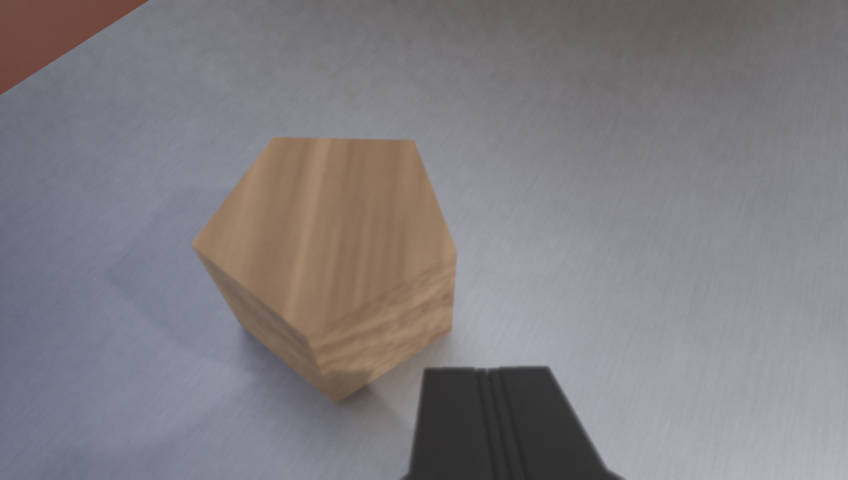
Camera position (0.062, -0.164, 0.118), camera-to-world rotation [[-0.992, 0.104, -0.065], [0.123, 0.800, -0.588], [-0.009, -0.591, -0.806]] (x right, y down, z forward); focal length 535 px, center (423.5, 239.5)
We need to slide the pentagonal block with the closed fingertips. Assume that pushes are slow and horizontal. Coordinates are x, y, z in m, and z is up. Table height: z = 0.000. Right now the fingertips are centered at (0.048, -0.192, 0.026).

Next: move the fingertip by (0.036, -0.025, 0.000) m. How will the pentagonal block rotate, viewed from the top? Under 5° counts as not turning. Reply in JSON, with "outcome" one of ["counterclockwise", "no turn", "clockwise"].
{"outcome": "clockwise"}

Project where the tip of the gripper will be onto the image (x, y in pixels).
(280, 311)

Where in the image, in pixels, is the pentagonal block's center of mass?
(340, 260)
